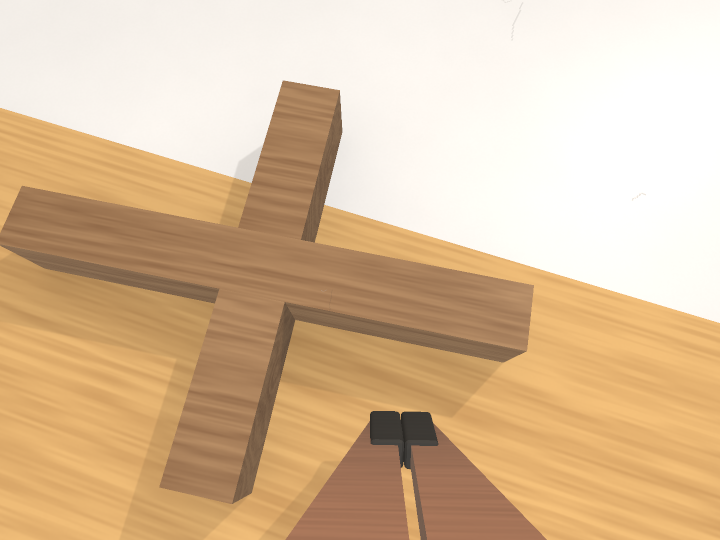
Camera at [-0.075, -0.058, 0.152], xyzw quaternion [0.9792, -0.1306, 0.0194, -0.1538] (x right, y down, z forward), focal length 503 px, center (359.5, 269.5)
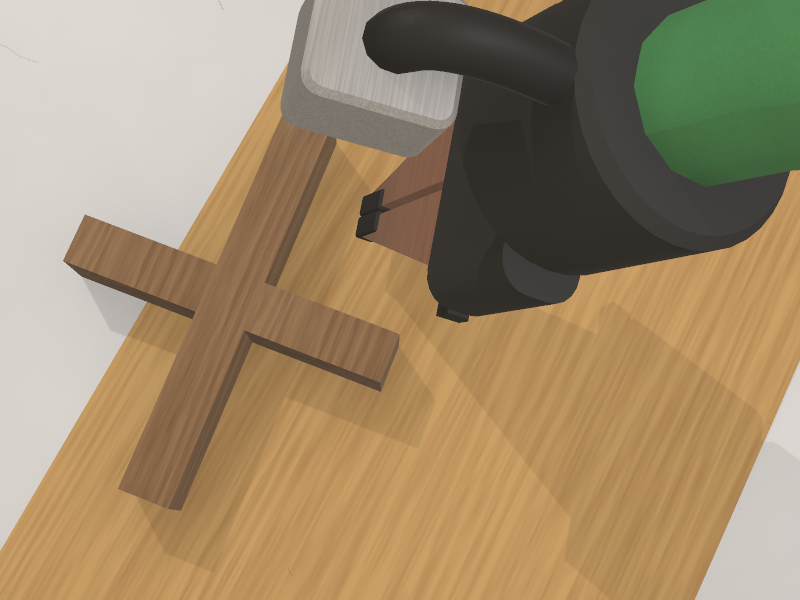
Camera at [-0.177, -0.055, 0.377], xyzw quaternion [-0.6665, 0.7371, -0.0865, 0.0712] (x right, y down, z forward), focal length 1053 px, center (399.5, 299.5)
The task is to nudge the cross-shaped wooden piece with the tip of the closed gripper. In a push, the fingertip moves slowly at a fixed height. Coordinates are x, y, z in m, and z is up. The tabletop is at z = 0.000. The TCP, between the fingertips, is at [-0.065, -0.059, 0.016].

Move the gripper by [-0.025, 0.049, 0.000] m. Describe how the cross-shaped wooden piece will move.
It slides along with almost no turn.

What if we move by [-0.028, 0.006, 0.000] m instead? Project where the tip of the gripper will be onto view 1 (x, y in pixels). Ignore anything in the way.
[287, 428]

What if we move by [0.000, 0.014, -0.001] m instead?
[384, 369]

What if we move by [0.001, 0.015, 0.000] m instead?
[389, 366]

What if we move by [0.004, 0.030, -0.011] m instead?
[382, 320]

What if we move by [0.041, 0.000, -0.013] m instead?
[532, 385]
